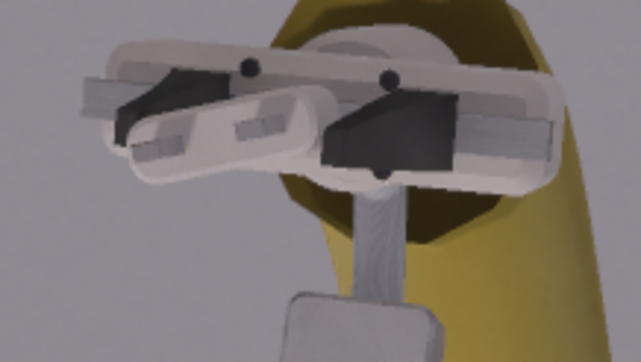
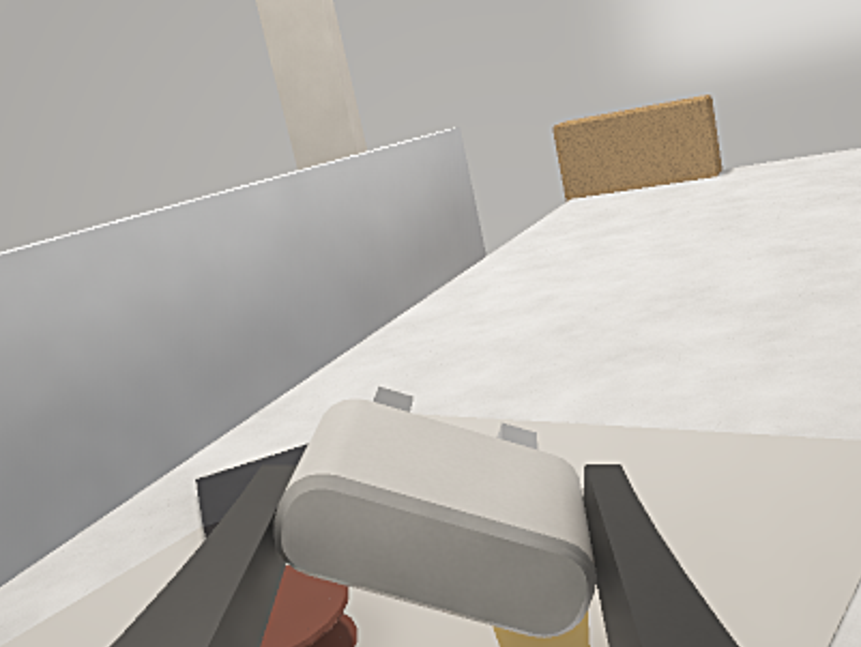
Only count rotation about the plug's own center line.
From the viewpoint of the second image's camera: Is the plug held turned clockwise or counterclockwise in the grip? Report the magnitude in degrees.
17 degrees clockwise
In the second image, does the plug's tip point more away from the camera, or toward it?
away
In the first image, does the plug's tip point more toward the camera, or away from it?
toward
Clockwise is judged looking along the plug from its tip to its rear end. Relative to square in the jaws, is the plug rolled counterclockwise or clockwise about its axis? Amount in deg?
17 degrees counterclockwise
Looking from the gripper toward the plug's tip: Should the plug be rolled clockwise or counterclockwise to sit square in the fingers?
counterclockwise
